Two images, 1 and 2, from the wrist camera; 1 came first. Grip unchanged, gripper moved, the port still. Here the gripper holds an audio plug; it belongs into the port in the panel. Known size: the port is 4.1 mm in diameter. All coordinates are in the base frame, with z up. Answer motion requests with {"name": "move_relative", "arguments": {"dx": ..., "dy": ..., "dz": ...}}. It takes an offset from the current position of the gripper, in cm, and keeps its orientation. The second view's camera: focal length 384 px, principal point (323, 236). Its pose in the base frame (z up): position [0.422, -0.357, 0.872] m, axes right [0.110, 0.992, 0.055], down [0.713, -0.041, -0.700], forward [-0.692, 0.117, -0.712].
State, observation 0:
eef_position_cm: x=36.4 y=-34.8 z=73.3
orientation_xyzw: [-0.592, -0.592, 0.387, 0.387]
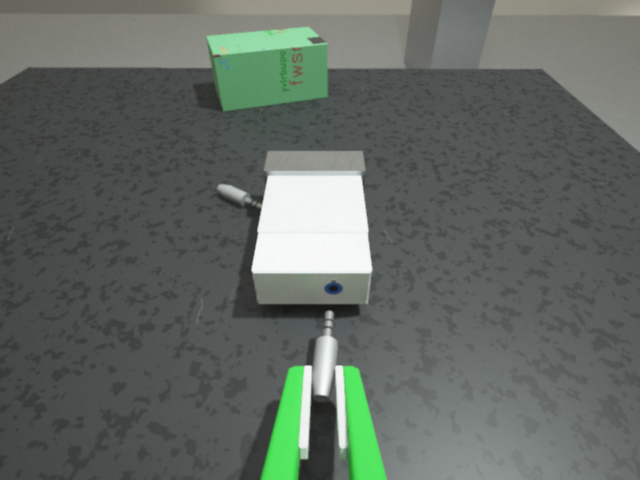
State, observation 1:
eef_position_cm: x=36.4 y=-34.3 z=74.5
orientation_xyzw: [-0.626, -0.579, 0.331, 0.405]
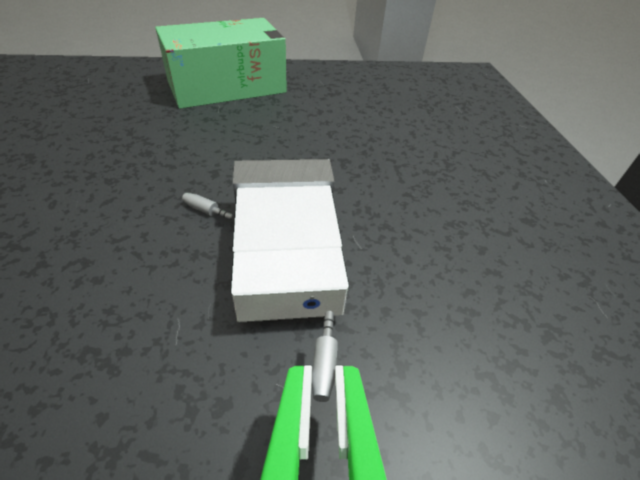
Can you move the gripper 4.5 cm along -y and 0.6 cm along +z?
{"name": "move_relative", "arguments": {"dx": 0.0, "dy": -4.5, "dz": 0.6}}
